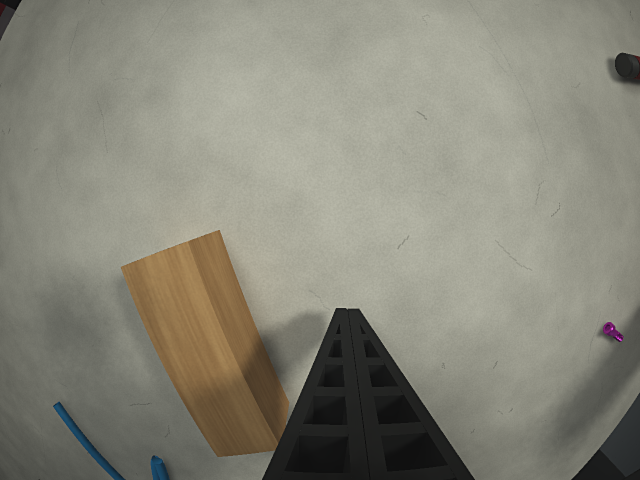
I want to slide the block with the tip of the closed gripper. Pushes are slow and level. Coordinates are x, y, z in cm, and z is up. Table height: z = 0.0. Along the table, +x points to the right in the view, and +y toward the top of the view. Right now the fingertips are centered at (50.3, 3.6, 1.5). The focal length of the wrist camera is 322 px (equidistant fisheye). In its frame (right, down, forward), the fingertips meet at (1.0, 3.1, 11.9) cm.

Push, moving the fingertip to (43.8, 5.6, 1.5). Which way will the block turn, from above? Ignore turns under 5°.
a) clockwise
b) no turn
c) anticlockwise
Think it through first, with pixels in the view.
The push goes from (346, 322) to (179, 267).
In the view, it goes mostly left.
The center of mass is at (214, 349).
The push's line passes above the center of mass.
Pushing left, above the center of mass, turns it counterclockwise.
Answer: c

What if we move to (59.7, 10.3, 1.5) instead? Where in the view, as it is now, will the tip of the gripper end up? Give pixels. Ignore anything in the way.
(562, 159)
